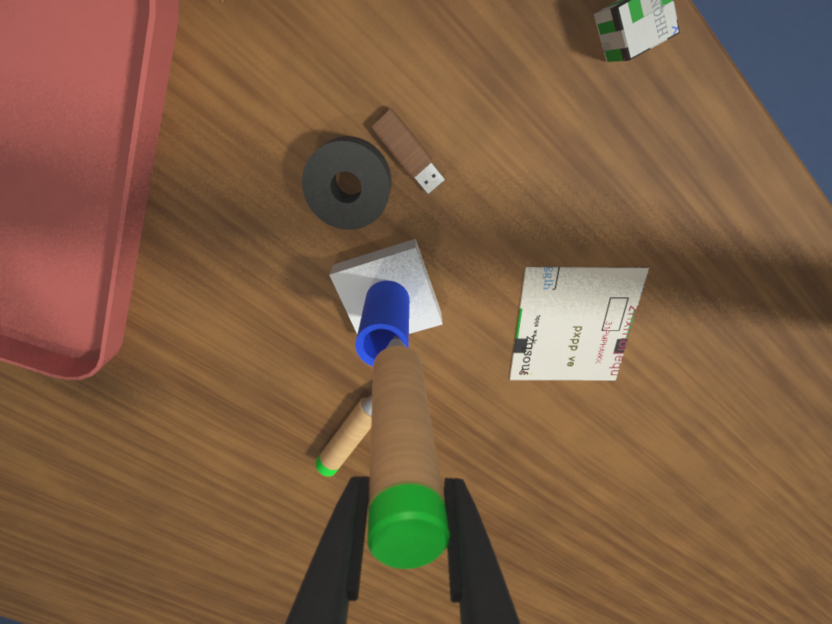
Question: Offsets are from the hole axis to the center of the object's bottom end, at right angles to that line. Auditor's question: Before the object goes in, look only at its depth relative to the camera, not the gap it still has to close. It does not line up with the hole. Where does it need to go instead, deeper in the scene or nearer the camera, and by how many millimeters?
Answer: Deeper in the scene, 22.6 mm
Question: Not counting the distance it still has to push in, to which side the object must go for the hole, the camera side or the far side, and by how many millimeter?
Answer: To the far side, 22.6 mm.
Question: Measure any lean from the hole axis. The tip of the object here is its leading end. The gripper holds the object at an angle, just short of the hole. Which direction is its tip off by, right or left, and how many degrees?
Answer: Left, 4 degrees
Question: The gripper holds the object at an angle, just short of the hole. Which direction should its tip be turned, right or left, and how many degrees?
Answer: Right, 4 degrees
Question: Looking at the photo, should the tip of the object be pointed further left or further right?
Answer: It should be pointed further right.
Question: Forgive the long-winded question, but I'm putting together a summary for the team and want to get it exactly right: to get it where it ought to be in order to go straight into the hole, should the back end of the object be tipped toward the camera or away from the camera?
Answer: Away
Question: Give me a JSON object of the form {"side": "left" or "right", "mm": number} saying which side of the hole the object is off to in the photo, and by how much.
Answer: {"side": "right", "mm": 5.9}
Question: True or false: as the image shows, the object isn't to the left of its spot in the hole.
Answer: True
